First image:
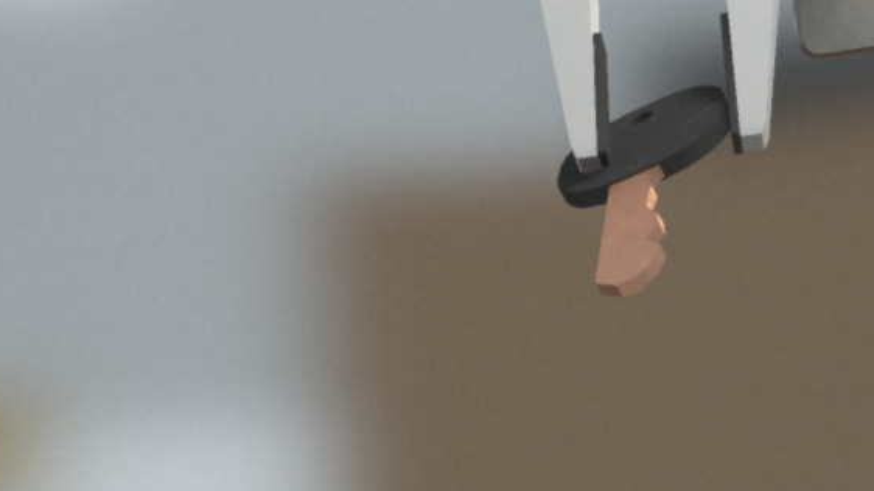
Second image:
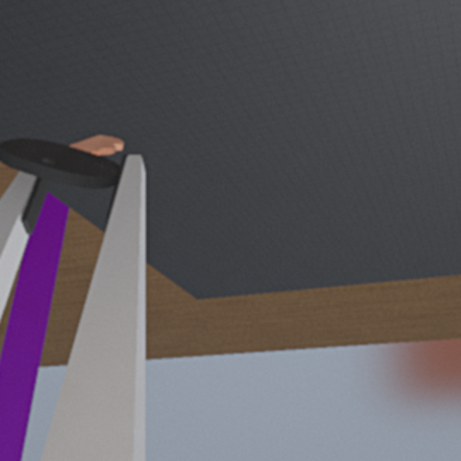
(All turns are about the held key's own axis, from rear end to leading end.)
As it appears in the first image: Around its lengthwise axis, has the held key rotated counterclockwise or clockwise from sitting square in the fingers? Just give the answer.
counterclockwise

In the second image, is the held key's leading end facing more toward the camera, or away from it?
away

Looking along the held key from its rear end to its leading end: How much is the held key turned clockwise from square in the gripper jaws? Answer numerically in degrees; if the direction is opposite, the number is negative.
17

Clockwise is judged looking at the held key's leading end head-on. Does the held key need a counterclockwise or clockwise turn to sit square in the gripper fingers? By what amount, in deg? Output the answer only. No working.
clockwise, 17 degrees
